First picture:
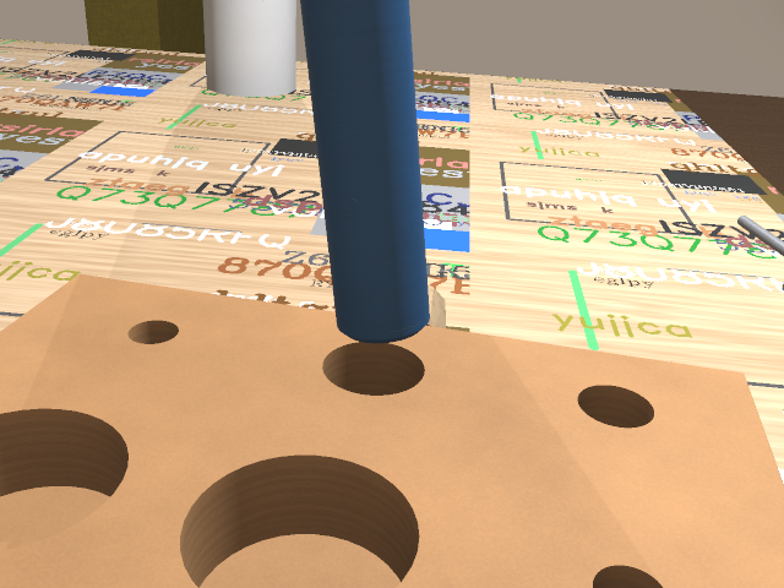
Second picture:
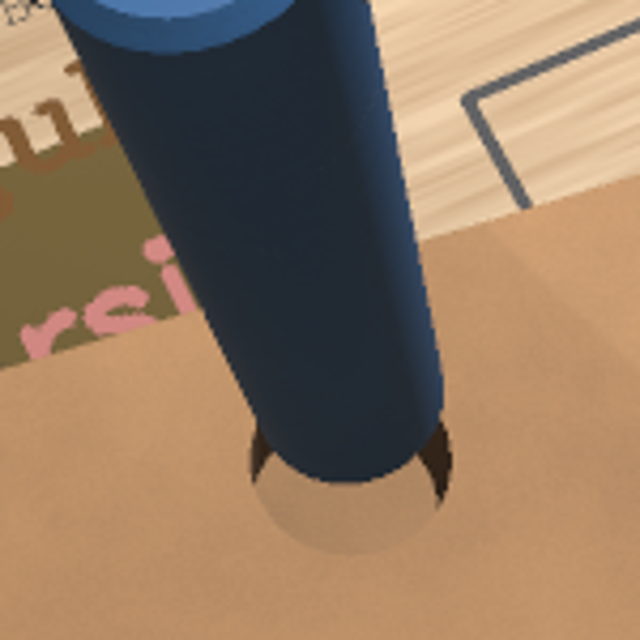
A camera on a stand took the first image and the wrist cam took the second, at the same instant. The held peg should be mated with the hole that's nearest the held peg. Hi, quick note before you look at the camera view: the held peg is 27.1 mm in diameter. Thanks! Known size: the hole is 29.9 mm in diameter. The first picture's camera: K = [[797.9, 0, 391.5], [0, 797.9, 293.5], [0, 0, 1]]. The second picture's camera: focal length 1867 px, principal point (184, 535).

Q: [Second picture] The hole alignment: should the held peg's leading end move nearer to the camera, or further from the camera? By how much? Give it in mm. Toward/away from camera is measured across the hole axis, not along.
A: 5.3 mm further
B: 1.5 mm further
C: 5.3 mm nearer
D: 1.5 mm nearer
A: C
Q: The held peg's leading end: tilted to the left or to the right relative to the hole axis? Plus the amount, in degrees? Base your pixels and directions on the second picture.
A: 9 deg right
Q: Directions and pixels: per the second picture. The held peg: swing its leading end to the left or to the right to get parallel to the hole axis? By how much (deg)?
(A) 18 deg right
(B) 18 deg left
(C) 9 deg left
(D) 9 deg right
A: C
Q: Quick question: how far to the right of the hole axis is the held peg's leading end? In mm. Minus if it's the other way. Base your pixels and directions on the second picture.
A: -1.0
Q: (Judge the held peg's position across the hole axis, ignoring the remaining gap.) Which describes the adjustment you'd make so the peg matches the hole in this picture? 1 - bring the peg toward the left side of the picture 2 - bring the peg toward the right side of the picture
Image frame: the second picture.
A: 2
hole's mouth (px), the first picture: (373, 367)
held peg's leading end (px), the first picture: (383, 326)
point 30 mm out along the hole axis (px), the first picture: (378, 273)
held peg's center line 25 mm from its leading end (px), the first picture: (376, 244)
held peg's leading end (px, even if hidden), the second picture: (350, 398)
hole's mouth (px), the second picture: (350, 458)
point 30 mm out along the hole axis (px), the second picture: (359, 386)
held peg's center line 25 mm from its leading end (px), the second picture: (328, 332)
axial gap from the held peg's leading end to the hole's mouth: 11.0 mm
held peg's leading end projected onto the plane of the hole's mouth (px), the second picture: (347, 424)
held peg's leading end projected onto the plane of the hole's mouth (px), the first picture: (381, 358)
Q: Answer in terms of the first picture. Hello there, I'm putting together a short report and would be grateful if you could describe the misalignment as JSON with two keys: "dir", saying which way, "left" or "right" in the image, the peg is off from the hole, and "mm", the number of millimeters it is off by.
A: {"dir": "right", "mm": 2.3}
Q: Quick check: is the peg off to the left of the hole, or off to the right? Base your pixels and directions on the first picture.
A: It's off to the right.
